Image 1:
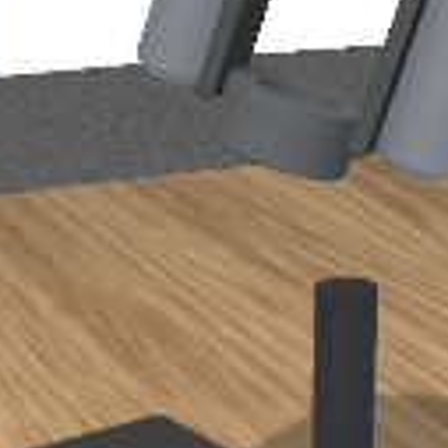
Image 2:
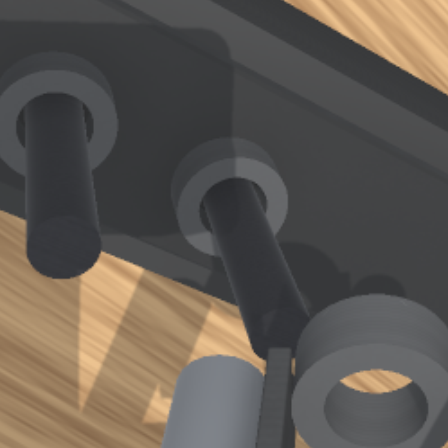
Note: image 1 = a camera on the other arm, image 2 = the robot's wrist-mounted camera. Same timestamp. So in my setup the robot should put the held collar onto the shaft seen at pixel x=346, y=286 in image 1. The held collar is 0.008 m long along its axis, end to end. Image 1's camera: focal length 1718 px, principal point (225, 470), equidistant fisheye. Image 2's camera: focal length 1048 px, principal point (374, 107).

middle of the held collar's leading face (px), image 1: (278, 153)
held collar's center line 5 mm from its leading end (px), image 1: (290, 116)
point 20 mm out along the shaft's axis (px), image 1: (349, 138)
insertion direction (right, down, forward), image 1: [0.00, 0.91, 0.41]
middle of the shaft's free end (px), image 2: (282, 335)
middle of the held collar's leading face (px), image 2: (376, 356)
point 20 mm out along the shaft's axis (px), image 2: (321, 437)
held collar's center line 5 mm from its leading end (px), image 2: (376, 388)
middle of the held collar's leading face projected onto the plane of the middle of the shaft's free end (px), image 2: (330, 265)
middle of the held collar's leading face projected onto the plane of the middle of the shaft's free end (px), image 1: (277, 302)
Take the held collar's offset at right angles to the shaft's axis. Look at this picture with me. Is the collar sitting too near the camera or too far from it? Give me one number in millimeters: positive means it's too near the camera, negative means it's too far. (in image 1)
+7 mm
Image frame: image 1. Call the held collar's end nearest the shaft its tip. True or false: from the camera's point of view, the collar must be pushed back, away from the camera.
True
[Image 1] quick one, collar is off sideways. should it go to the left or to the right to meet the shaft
to the right
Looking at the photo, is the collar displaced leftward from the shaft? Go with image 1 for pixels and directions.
Yes
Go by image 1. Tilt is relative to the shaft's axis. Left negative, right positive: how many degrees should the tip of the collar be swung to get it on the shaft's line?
18°
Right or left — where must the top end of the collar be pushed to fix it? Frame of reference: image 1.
It must be pushed to the left.
